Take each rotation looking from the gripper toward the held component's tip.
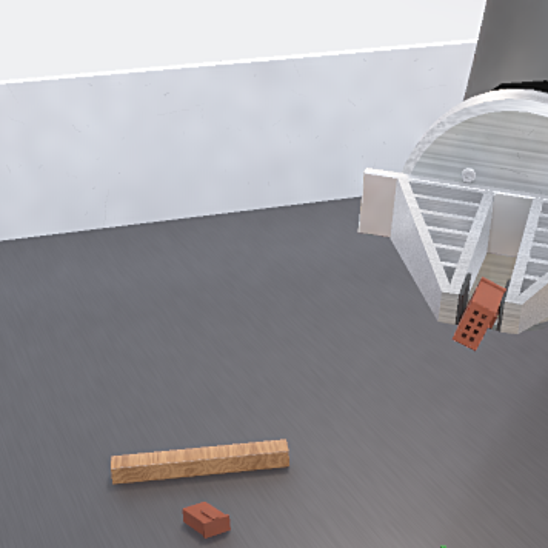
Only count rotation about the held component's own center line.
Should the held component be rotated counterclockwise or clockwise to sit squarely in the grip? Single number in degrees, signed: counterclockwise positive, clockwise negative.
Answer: -19
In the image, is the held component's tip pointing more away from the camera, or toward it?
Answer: toward
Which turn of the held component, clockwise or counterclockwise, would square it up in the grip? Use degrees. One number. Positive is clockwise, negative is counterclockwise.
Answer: 19
